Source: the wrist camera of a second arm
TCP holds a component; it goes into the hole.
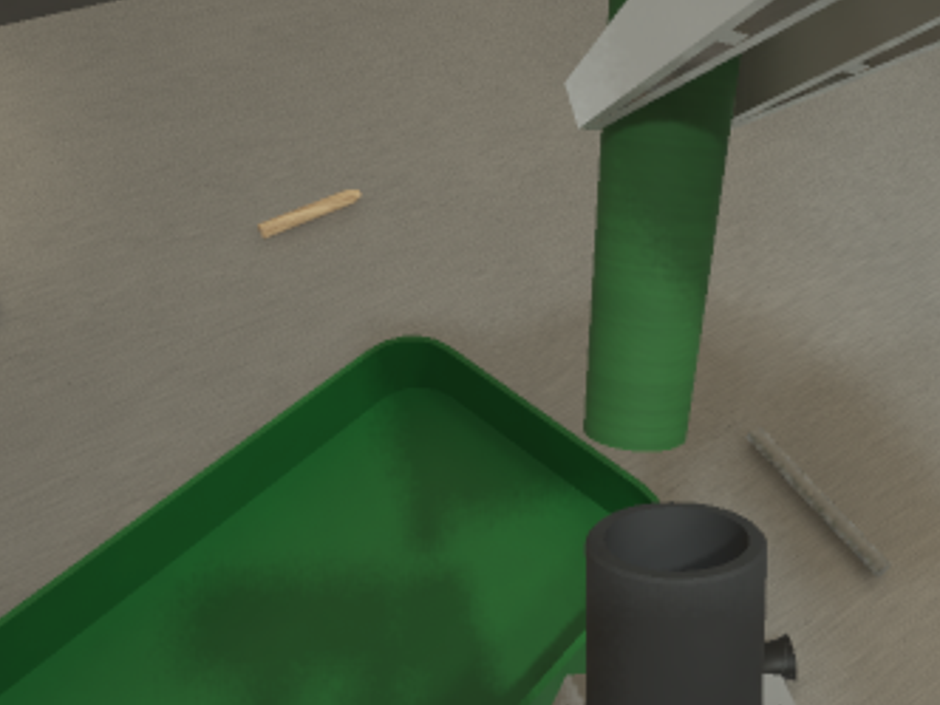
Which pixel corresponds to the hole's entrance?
[676, 537]

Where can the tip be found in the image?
[635, 432]

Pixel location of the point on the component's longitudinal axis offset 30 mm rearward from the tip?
[662, 159]

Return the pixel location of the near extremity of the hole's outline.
[677, 571]

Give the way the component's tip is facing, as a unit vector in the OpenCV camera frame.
[-0.10, 0.98, 0.18]

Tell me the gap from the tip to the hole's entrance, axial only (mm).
8.8 mm

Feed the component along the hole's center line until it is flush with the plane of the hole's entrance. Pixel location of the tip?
[634, 508]

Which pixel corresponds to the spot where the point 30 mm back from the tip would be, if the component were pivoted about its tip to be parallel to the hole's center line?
[636, 158]

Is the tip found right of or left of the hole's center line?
left

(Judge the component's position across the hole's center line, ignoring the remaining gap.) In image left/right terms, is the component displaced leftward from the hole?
Yes

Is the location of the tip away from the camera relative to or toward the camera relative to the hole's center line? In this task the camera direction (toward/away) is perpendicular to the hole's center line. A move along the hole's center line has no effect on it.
away

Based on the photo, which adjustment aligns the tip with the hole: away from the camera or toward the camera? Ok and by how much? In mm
toward, 7.3 mm

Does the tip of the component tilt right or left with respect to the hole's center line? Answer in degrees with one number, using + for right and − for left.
-5.2

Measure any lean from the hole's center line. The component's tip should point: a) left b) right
b

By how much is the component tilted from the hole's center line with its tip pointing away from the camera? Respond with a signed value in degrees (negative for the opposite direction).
-0.2
